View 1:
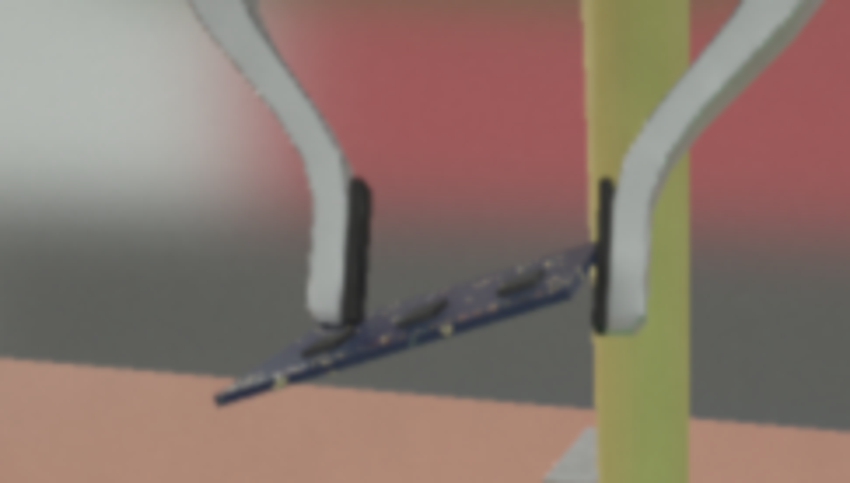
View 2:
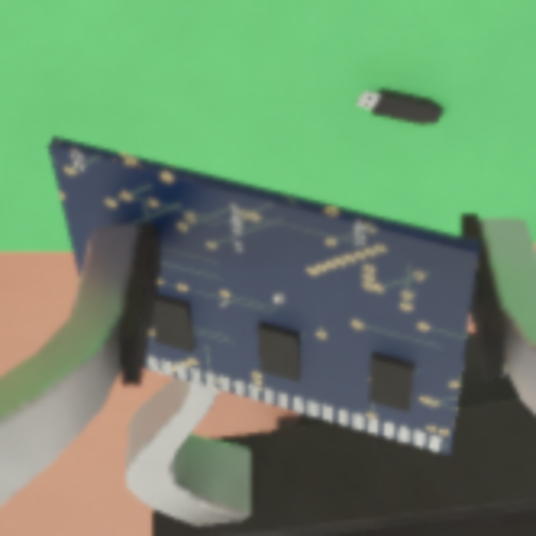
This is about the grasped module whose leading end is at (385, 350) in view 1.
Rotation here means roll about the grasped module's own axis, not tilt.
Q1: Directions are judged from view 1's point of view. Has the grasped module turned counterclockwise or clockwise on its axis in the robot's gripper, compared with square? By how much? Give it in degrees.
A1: counterclockwise, 18°
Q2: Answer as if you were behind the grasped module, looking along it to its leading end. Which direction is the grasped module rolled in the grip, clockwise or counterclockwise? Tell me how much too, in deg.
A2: clockwise, 18°
